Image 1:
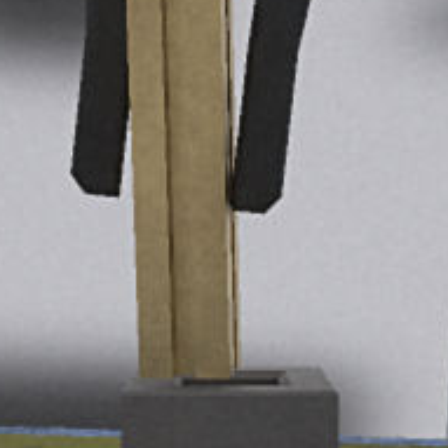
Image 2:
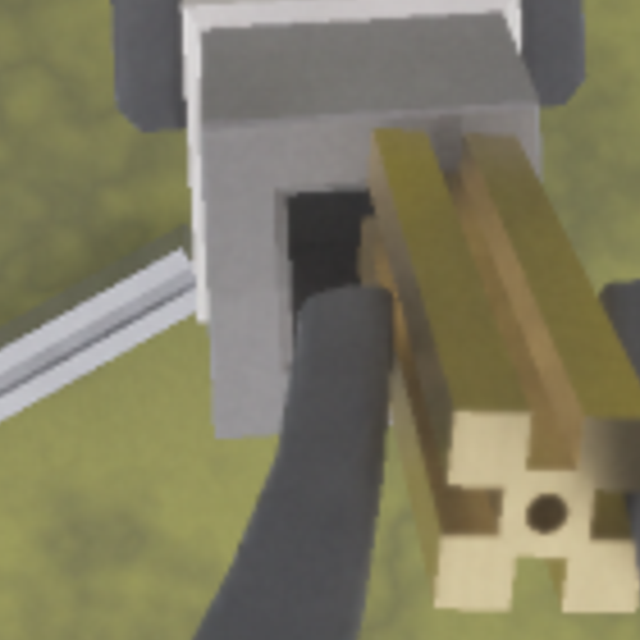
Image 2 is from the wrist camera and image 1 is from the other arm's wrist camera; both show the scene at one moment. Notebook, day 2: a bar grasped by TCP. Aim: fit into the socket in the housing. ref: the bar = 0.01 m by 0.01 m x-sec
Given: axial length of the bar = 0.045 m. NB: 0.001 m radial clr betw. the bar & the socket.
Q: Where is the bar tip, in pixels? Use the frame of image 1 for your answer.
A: (192, 371)

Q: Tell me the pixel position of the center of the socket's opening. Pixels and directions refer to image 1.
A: (229, 377)

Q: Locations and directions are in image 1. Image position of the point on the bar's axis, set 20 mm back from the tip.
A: (186, 193)

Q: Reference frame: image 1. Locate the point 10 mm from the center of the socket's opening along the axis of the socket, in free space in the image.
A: (229, 293)

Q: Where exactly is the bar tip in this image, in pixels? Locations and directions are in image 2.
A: (437, 201)

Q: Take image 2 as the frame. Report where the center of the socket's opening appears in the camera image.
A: (376, 274)

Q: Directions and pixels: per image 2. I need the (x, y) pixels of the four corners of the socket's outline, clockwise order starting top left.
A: (286, 198), (460, 187), (464, 347), (293, 360)

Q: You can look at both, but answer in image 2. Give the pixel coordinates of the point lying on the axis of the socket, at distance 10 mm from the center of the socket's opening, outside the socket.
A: (386, 338)

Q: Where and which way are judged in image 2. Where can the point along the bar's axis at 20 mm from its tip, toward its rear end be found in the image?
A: (476, 313)

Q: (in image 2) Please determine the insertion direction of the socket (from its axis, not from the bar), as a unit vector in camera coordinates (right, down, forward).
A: [-0.12, -0.19, 0.97]

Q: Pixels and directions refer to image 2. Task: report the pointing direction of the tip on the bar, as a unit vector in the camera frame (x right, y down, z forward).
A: [-0.15, -0.14, 0.98]

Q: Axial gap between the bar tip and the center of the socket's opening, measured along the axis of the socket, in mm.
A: 1.5 mm

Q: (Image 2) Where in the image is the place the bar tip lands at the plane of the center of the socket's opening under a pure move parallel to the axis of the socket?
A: (435, 193)

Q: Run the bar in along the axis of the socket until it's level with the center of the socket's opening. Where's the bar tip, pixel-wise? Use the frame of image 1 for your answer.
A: (192, 384)

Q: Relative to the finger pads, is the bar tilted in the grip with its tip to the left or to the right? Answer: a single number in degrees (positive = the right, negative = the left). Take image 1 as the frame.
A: 8

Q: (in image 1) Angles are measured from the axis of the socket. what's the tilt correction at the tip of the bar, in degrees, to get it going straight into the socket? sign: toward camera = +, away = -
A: +3°

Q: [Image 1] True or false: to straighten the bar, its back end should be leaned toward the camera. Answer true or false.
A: false

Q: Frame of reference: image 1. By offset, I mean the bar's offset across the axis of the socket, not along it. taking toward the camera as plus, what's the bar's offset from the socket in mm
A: +5.6 mm

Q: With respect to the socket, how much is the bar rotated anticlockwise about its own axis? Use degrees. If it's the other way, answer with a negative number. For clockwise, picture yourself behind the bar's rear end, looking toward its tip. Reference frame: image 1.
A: -8

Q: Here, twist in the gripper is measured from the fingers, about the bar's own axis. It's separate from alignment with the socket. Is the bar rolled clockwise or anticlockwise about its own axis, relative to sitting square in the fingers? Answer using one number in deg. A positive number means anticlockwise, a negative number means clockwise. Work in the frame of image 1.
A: -7

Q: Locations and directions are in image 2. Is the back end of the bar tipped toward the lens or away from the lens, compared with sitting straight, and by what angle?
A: Toward the lens, 3°

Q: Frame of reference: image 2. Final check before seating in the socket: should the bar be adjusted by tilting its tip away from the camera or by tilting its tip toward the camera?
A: It should be adjusted by tilting its tip 3° toward the camera.
